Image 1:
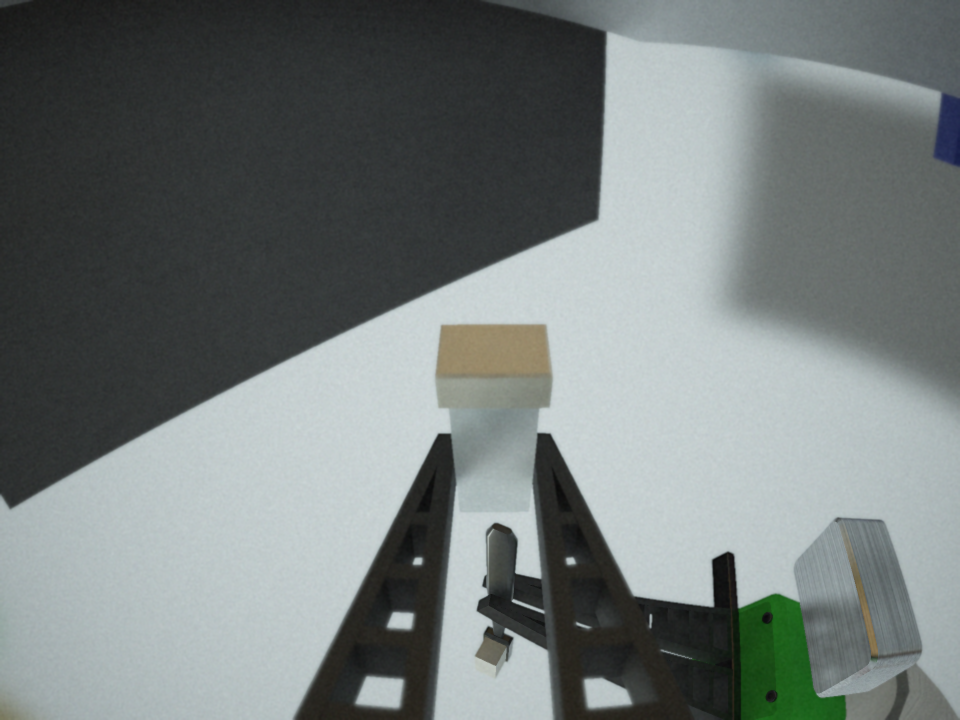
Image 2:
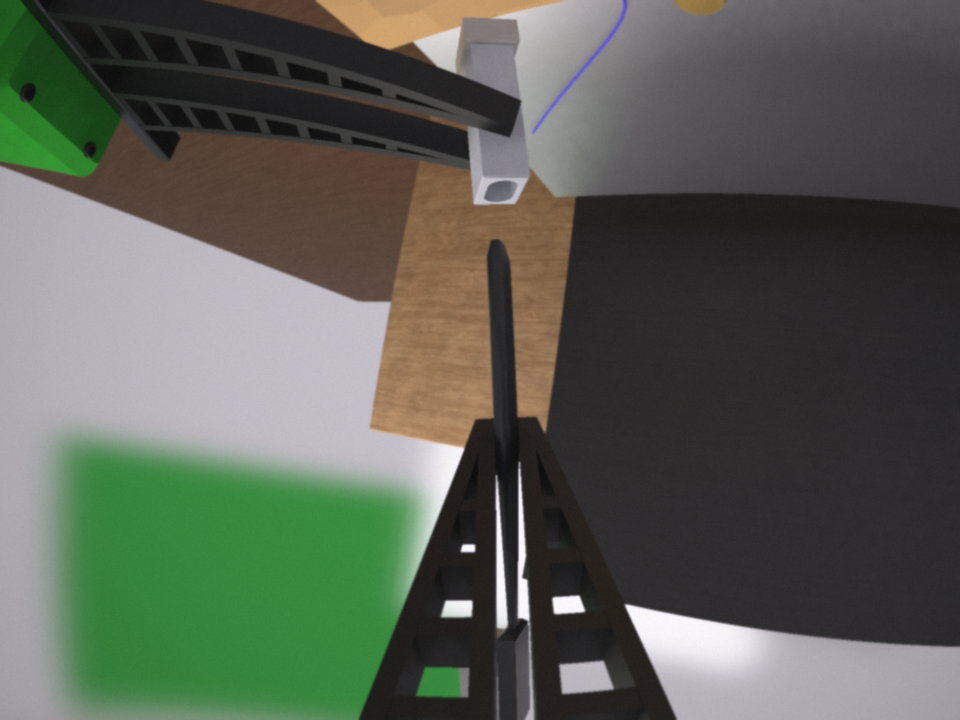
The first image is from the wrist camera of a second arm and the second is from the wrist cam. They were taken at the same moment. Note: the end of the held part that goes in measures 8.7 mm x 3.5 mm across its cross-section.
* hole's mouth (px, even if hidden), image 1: (494, 494)
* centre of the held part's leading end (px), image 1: (502, 528)
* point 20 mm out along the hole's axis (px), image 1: (494, 535)
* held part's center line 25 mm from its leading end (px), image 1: (500, 572)
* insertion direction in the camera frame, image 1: [-0.02, -0.73, -0.68]
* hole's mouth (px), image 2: (500, 191)
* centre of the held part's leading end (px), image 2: (497, 242)
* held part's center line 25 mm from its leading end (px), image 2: (503, 361)
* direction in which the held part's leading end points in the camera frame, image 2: [-0.04, -1.00, 0.09]
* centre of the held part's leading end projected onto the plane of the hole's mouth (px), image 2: (492, 188)
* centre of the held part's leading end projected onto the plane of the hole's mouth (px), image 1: (502, 501)
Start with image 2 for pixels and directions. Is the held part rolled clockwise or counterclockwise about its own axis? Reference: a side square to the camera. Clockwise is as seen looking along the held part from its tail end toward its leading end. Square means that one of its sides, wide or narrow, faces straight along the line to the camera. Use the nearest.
counterclockwise
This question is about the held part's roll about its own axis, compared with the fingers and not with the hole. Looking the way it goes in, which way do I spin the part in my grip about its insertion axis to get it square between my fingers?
Clockwise
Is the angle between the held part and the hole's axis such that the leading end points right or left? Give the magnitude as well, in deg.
2 degrees right
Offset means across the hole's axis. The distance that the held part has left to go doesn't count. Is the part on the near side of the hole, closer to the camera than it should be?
Yes
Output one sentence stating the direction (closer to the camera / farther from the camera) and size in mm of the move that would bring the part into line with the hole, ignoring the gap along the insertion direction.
Move it 2 mm farther from the camera.
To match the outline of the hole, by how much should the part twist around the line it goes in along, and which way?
Clockwise, 27°.
